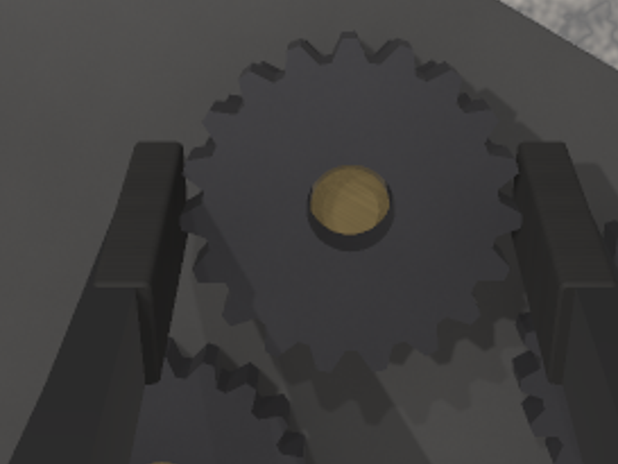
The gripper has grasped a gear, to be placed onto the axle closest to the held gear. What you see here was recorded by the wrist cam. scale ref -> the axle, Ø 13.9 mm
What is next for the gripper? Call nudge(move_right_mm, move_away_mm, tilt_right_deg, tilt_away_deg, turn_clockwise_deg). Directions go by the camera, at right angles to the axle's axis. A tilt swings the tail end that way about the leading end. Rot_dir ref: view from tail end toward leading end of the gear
nudge(-0.1, 3.5, 0, 0, 0)
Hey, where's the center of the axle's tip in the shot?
[350, 210]
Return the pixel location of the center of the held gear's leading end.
[349, 192]
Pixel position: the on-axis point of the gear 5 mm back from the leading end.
[350, 201]
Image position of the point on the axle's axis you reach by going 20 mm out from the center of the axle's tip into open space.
[353, 252]
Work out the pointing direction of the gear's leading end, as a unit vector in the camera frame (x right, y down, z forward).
[0.00, -0.08, 1.00]
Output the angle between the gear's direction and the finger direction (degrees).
20°
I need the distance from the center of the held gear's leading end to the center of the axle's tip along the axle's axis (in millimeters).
1.0 mm
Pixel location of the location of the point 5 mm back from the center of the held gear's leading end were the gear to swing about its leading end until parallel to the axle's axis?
[350, 201]
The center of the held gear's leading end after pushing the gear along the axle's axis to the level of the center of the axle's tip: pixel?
[349, 191]
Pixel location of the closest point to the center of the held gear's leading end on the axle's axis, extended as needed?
[350, 212]
